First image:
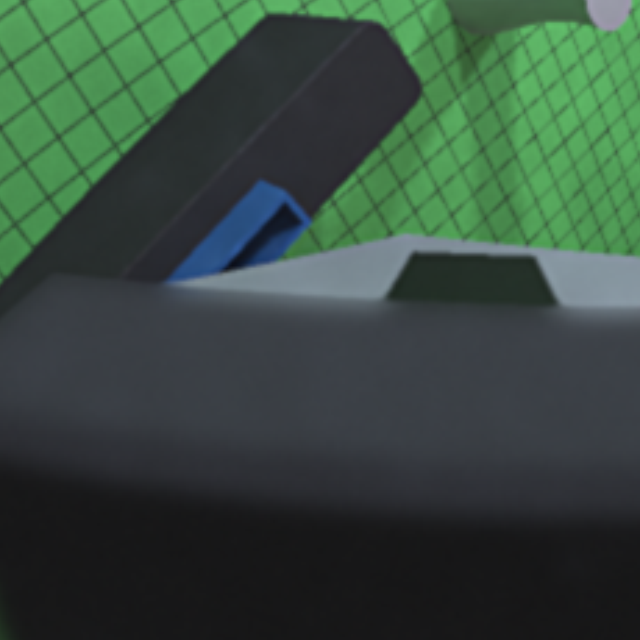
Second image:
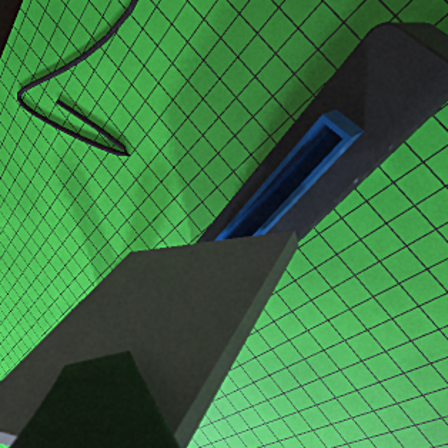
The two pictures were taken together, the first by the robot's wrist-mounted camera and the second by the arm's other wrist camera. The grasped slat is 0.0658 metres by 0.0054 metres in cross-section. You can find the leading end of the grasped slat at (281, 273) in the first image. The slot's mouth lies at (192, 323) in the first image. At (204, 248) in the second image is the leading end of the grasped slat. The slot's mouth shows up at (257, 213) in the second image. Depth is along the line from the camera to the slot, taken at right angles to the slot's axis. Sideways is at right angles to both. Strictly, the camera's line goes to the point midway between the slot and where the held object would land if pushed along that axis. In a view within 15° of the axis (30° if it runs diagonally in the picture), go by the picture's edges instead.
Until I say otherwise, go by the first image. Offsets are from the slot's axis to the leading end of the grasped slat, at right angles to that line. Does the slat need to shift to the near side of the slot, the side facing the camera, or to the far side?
near
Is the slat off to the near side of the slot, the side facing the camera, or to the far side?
far
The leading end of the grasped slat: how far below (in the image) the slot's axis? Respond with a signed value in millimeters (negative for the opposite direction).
-21
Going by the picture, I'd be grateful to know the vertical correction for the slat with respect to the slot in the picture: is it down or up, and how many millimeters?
Down, 21 mm
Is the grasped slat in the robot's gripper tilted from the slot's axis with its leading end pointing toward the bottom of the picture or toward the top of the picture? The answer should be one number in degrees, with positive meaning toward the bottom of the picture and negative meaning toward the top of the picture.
6
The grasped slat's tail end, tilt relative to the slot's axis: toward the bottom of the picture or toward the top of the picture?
Up
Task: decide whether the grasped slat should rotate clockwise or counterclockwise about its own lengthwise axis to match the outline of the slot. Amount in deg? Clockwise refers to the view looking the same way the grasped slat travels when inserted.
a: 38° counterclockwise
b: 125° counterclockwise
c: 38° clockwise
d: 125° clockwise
a
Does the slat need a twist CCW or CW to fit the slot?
It needs a 38° twist CCW.
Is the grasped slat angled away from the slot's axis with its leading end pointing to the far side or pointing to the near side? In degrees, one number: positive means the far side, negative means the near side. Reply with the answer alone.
10
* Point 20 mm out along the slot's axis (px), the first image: (231, 357)
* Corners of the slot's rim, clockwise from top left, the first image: (285, 200), (304, 222), (102, 445), (78, 427)
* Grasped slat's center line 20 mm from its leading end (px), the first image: (323, 283)
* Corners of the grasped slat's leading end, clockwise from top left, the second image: (130, 251), (294, 230), (299, 245), (135, 262)
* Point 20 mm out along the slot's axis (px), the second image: (230, 231)
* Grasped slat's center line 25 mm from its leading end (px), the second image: (173, 286)
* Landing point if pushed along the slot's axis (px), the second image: (210, 244)
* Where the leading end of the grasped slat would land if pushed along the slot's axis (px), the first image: (271, 267)
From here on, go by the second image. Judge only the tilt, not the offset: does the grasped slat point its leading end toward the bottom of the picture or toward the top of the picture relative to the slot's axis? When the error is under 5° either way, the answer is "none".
Up
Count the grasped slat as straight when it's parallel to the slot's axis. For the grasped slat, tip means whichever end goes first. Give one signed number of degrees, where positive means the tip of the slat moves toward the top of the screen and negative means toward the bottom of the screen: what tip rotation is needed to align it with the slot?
-11
